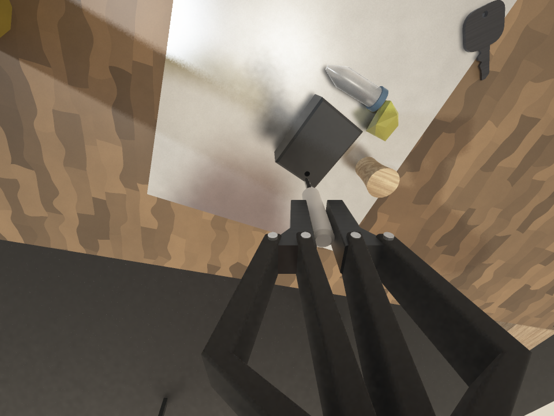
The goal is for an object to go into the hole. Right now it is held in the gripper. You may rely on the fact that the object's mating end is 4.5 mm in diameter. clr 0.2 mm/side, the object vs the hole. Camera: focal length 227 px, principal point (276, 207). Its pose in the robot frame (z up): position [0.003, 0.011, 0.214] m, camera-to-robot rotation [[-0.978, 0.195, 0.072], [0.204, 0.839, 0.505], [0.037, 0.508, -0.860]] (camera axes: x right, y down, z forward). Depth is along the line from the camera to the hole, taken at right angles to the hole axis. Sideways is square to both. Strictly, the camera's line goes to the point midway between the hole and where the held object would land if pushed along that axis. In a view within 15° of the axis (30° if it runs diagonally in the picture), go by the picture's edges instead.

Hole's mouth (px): (307, 173)
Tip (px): (306, 178)
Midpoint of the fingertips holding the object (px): (315, 212)
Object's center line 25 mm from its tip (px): (309, 191)
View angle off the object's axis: 24°
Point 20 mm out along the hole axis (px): (311, 183)
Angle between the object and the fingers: 0°
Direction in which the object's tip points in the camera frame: [0.00, -0.51, 0.86]
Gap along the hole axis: 7.3 mm
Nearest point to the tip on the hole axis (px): (308, 177)
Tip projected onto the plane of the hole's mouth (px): (304, 174)
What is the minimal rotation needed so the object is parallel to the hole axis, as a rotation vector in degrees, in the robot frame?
[-1, -2, 0]
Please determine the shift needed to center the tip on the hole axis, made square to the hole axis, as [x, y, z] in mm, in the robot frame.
[-2.2, -0.5, 0.0]
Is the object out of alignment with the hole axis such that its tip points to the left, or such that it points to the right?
Right
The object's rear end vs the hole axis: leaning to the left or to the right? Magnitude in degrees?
2° left
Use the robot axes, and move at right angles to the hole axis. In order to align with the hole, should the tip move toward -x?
Yes
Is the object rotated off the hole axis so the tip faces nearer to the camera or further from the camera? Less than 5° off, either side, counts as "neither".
neither
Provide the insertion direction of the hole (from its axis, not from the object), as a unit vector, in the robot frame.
[0.00, 0.00, -1.00]
